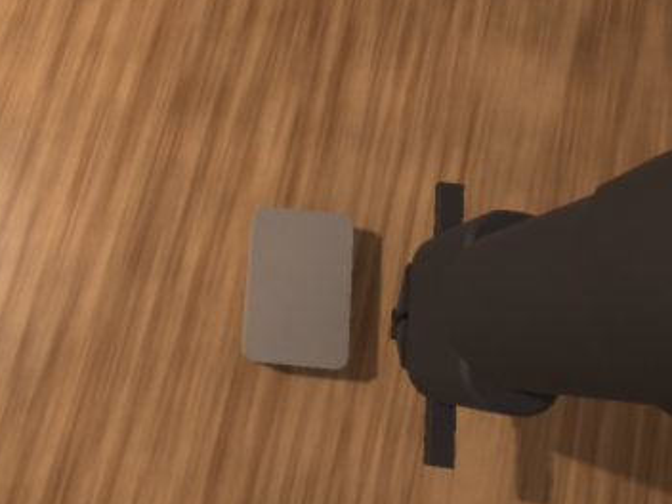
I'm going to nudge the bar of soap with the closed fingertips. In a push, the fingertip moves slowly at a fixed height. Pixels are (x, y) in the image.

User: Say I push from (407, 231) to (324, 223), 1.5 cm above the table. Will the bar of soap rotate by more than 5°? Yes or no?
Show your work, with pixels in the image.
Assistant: In the image, it goes mostly left.
The center of mass is at (296, 288).
The push's line passes above the center of mass.
Pushing left, above the center of mass, turns it counterclockwise.
Answer: Yes
